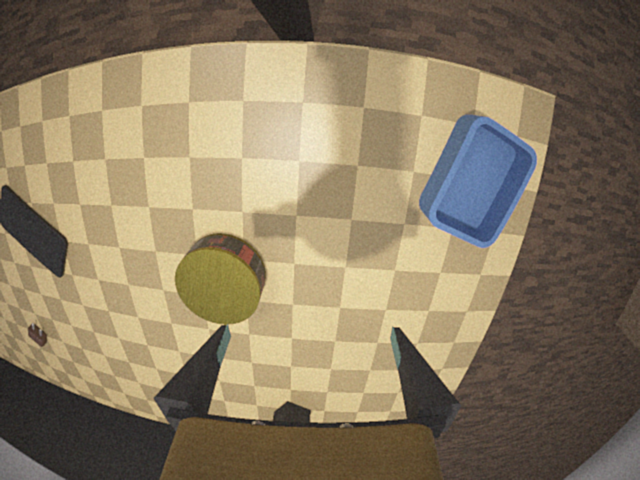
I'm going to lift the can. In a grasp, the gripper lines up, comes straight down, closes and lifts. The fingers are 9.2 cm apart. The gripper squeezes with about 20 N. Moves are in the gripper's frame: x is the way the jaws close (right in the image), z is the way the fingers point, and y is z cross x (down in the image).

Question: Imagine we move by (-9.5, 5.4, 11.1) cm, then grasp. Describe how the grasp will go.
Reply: It's held firmly, and lifts cleanly.
